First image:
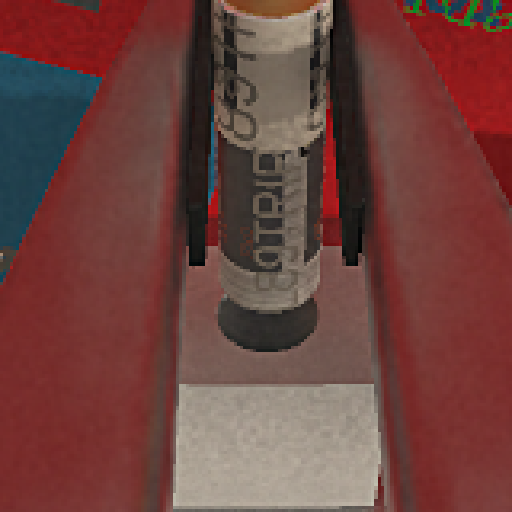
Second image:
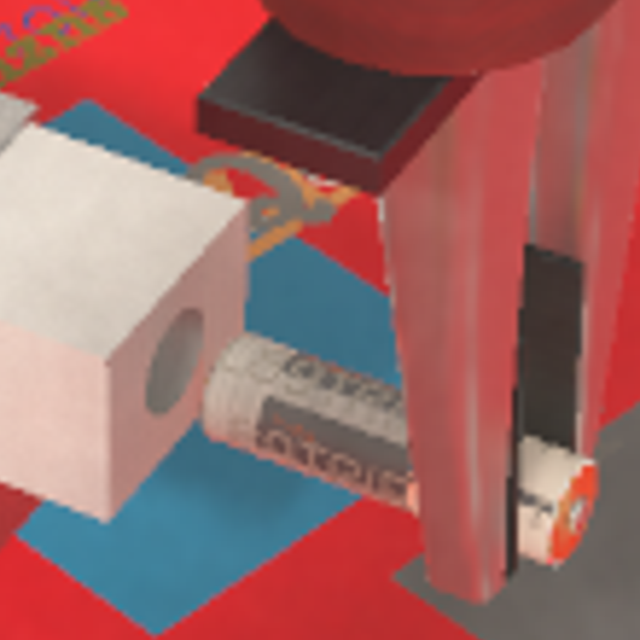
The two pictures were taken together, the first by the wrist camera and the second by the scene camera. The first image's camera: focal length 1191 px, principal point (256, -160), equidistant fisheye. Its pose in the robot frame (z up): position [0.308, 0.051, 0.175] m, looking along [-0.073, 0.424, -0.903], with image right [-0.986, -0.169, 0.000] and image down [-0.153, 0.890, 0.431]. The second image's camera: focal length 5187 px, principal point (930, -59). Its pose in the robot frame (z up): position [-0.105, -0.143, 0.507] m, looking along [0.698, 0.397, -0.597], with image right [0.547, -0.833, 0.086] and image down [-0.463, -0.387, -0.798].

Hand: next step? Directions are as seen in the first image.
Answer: It's lined up and straight, so guide it straight in.
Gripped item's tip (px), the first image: (269, 277)
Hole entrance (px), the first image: (267, 314)
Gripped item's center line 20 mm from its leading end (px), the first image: (270, 175)
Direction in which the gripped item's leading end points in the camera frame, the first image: [0.00, 0.90, 0.43]
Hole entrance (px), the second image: (175, 362)
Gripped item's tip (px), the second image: (226, 384)
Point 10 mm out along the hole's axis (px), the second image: (243, 387)
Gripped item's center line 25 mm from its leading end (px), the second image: (398, 448)
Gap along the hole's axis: 7.8 mm
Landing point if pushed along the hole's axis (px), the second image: (174, 364)
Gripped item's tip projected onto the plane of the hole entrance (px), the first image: (268, 313)
